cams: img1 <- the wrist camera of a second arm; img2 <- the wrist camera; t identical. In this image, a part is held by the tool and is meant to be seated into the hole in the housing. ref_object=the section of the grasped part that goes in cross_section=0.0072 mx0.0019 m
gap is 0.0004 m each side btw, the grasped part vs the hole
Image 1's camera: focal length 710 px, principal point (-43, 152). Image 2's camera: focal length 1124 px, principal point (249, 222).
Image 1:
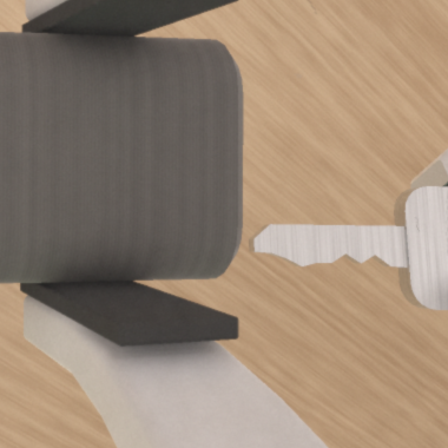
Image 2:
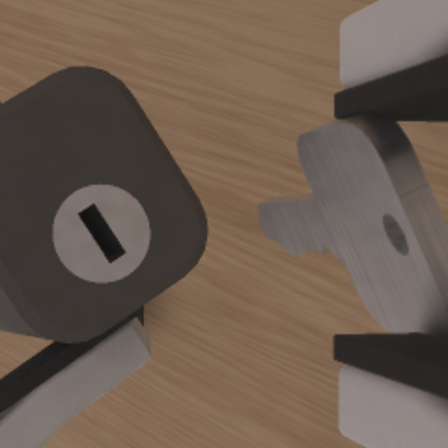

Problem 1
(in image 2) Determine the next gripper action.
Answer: Tilt the part's tail end 3 degrees toward the top of the picture and 5 degrees to the far side, pivoting on its tip. Turn it 8 degrees counterclockwise, as seen from its tail end. Move the part 4 mm toward the top of the picture and 17 mm to the near side. Then push it straight in.

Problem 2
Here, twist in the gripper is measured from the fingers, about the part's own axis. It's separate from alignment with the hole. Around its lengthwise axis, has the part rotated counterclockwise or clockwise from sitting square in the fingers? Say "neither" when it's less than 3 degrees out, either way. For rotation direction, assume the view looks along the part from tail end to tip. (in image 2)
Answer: counterclockwise

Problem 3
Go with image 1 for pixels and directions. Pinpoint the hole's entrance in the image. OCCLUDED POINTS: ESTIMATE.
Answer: (193, 193)

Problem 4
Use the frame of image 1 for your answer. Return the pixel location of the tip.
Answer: (251, 245)

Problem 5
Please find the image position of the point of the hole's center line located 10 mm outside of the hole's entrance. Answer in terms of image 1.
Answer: (256, 193)

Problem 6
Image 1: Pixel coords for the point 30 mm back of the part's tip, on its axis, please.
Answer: (419, 247)

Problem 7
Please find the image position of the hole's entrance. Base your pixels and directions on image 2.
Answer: (102, 233)

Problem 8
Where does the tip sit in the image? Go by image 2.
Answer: (270, 227)

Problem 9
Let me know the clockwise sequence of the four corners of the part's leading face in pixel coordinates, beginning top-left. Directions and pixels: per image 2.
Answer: (259, 222), (273, 216), (280, 232), (266, 238)

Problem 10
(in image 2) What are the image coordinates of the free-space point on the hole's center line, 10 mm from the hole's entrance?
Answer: (118, 228)

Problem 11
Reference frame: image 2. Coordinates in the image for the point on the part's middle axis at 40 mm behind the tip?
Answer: (393, 227)

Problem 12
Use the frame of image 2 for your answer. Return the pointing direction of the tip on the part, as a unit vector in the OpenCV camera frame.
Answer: [-0.26, 0.00, 0.97]

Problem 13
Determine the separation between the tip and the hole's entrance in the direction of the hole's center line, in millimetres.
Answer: 18 mm

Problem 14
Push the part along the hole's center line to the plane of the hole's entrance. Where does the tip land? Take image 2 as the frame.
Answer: (224, 235)

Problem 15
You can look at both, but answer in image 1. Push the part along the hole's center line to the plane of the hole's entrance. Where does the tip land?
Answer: (151, 246)
